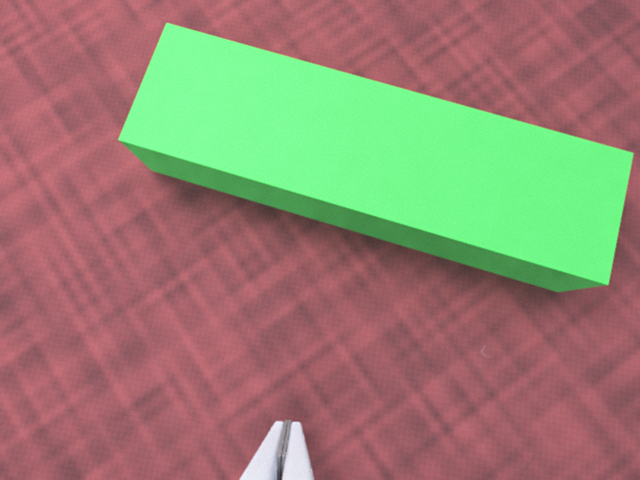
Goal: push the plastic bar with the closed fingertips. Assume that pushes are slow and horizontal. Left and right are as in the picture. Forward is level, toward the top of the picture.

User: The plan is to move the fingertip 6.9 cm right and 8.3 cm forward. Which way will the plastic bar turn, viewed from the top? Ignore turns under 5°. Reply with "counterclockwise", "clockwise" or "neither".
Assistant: counterclockwise
